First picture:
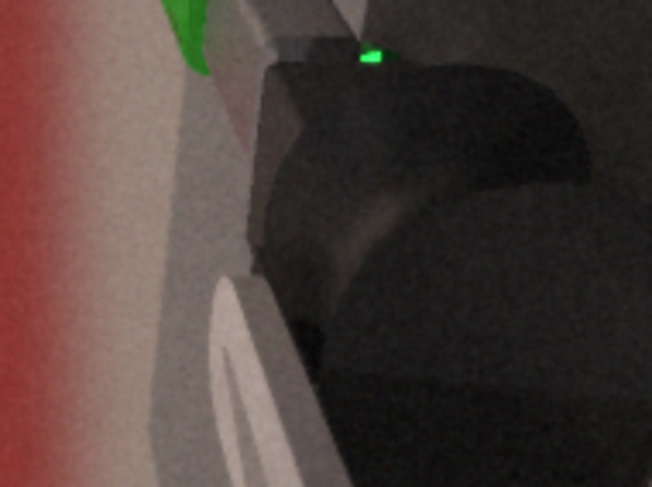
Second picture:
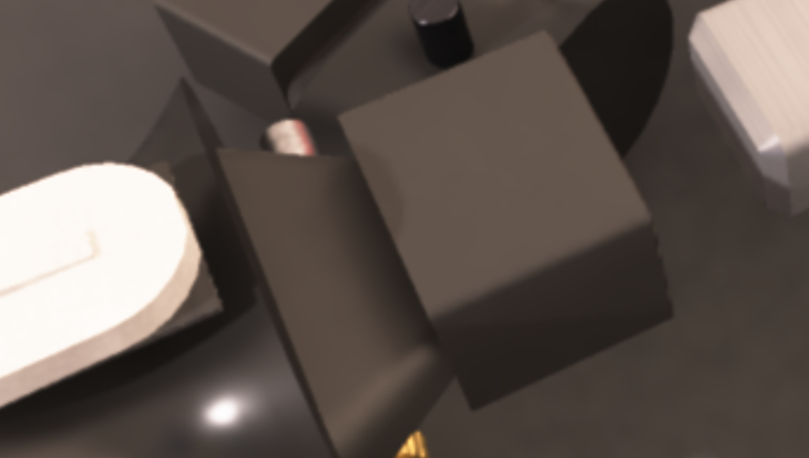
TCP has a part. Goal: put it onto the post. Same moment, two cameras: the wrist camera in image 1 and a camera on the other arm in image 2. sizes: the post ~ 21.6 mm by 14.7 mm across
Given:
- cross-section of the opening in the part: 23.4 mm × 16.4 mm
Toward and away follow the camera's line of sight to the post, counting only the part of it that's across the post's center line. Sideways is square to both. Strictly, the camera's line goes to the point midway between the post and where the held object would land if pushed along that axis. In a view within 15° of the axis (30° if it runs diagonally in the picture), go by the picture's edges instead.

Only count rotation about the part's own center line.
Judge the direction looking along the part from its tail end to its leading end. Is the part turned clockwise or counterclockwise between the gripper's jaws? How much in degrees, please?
0°
